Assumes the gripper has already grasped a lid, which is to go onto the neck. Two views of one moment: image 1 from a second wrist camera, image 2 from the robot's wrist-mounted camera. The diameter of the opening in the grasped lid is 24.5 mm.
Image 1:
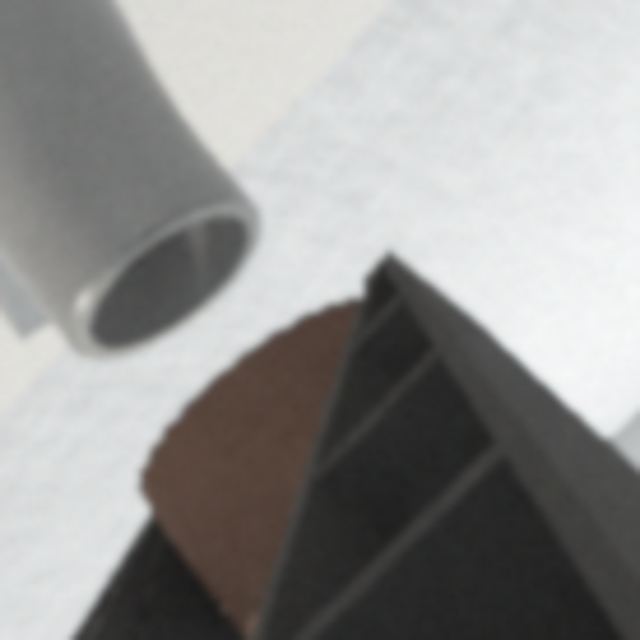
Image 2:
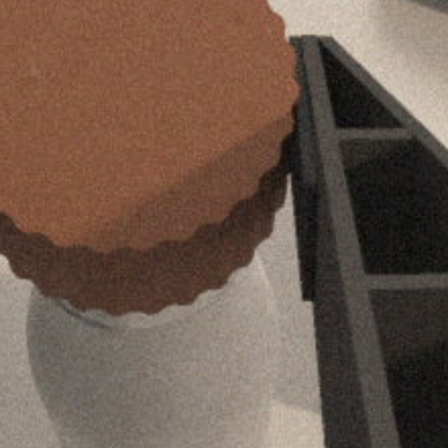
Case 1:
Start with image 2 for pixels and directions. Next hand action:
It's lined up and straight, so guide it straight on.
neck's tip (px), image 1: [171, 284]
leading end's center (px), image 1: [266, 401]
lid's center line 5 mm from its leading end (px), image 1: [296, 439]
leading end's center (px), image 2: [130, 160]
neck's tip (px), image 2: [137, 221]
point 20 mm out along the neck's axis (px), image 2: [126, 145]
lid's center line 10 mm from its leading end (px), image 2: [123, 116]
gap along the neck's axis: 16.0 mm
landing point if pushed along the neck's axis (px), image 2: [138, 218]
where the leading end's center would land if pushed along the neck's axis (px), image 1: [172, 284]

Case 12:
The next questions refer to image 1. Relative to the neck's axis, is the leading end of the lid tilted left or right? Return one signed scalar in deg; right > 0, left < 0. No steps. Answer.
0.0
